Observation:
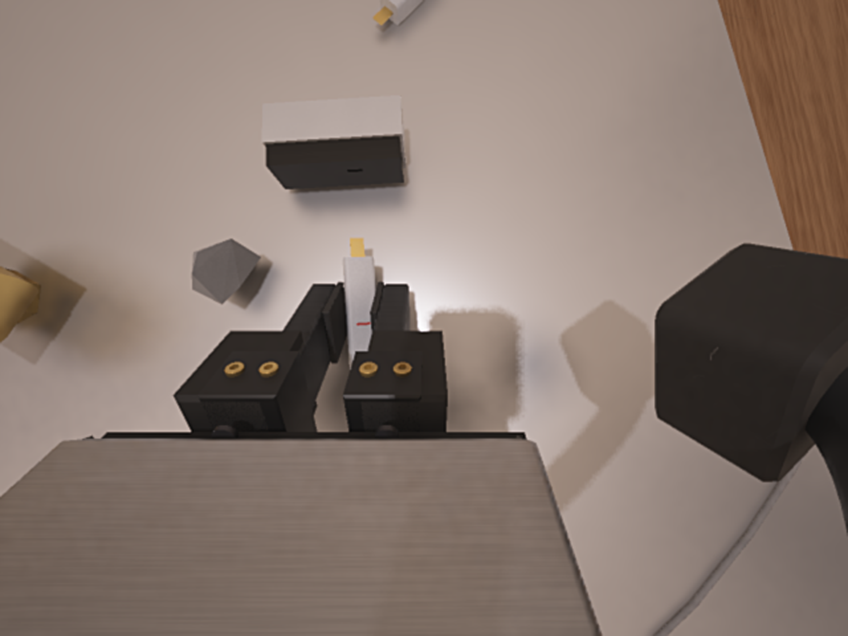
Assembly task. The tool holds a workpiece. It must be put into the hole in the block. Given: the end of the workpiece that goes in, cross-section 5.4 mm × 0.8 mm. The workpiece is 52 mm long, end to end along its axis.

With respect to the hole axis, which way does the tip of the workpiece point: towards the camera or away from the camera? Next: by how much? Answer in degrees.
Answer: Towards, 8°

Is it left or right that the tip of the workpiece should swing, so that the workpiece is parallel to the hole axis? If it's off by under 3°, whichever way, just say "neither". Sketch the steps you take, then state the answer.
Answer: Tip at (356, 237)
30 mm back along its center line: (361, 312)
If it were straight, that would be at (358, 311)
The difference has a component of 3.0 px right
At about 2.58 px/mm, that's 3.0 / 2.58 = 1.2 mm
Its rear end leans asin(1.2 / 30) = 2° that way, so its tip points left
Answer: neither

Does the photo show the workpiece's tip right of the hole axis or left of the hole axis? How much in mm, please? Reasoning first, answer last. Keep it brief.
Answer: Tip at (356, 237), hole at (355, 170)
Gap along the axis ≈ 29.2 mm
Pushed straight in, it lands at (354, 170)
Its miss has a component of 0.3 px left
Scale that way ≈ 2.48 px/mm
Offset = 0.3 / 2.48 = 0.1 mm
Answer: Left, 0.1 mm

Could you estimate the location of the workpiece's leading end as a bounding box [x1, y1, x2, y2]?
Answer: [349, 237, 363, 238]

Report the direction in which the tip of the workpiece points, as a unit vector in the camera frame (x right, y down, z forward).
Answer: [-0.07, -1.00, 0.00]
